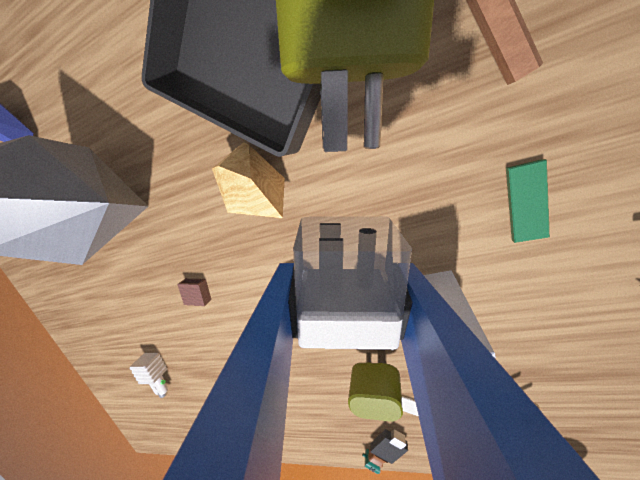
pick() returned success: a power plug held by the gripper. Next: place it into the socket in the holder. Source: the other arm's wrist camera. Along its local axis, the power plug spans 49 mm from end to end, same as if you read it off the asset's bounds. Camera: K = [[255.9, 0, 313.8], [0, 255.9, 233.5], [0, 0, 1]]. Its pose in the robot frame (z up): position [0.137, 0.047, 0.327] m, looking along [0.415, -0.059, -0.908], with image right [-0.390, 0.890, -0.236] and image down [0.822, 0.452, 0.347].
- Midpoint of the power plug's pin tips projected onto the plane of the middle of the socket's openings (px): [349, 222]
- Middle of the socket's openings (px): [347, 231]
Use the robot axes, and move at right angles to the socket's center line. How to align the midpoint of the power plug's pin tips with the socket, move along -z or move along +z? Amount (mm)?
+z, 7.5 mm
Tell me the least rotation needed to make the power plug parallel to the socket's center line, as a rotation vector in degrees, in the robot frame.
[0, 0, -2]
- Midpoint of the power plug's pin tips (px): [351, 149]
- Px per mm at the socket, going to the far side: 1.2
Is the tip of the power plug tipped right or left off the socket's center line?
Right
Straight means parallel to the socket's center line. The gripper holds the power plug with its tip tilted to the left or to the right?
The tip is tilted to the right.
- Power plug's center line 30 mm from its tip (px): [352, 22]
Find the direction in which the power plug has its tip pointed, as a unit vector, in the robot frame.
[0.90, 0.44, -0.02]
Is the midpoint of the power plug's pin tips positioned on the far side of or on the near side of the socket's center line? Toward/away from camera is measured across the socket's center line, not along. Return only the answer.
Far side
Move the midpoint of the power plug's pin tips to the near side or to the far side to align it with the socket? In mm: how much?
Near side, 7.5 mm
